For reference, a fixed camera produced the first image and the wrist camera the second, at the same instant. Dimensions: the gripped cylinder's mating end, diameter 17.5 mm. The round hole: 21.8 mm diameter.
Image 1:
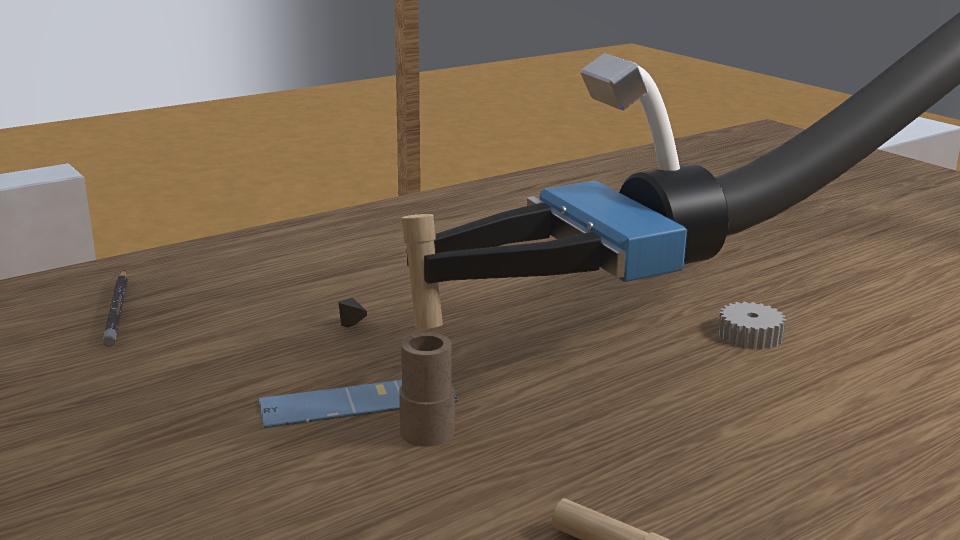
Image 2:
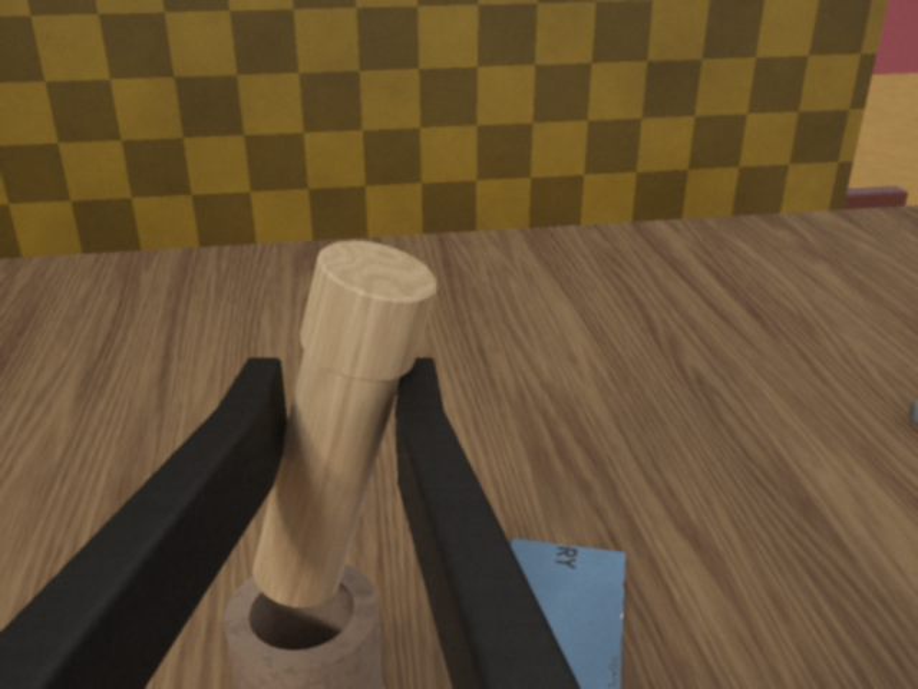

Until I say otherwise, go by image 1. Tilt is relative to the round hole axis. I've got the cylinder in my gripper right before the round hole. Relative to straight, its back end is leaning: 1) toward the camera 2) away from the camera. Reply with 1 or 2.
2
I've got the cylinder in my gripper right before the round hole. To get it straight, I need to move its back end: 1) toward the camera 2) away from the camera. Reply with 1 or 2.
1
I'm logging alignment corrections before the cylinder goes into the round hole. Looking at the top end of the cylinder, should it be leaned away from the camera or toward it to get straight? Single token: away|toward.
toward
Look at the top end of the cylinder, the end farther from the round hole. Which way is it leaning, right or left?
Left
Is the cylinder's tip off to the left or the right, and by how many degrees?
The right, 5.6°
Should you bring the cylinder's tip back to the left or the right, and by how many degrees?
The left, 5.6°
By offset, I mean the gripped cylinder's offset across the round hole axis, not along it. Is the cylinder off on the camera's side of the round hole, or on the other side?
the other side
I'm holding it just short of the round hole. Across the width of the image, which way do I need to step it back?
To the left.
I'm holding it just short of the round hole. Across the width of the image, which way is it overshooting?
To the right.
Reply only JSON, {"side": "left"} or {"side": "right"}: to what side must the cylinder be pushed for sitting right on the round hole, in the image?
{"side": "left"}
